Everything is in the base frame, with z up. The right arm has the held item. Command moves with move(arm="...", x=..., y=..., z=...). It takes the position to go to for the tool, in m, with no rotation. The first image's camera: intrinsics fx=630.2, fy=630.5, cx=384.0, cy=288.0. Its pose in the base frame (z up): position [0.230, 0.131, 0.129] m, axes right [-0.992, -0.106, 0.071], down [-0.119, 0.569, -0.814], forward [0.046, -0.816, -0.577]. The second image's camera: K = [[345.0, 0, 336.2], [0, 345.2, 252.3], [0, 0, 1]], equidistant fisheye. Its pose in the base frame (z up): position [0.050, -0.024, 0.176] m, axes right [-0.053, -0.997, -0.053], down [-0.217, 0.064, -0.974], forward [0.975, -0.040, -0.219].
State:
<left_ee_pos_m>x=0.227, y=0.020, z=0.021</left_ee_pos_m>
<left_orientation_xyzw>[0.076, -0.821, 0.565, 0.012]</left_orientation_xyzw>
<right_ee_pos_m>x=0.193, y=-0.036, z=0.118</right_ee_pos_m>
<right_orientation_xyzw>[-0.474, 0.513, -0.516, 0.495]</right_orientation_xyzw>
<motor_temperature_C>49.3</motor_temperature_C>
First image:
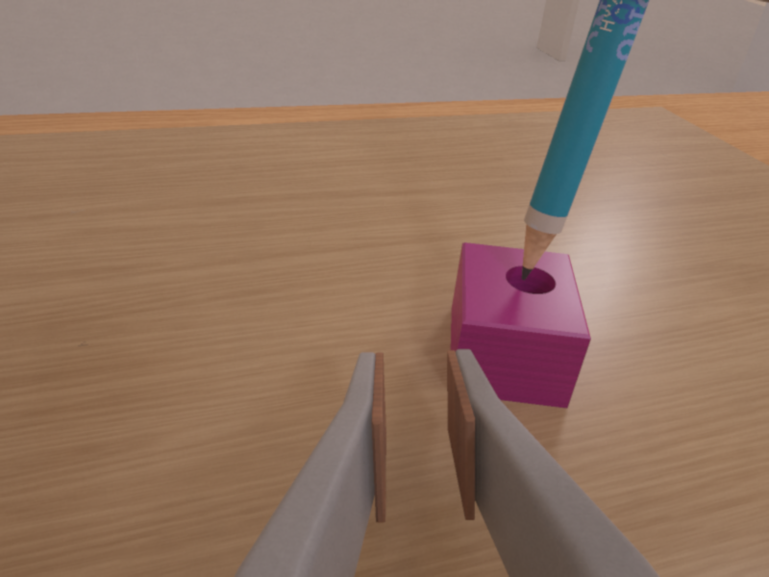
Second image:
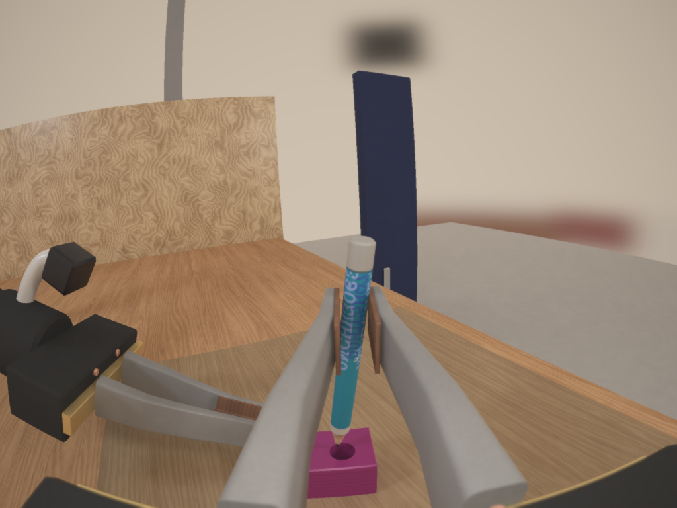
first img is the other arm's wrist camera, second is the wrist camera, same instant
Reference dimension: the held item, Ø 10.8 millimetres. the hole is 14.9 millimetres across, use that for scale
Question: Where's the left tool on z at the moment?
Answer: 0.021 m
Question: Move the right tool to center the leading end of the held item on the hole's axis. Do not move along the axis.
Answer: move(arm="right", x=0.190, y=-0.039, z=0.118)
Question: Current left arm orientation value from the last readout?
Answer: [0.076, -0.821, 0.565, 0.012]
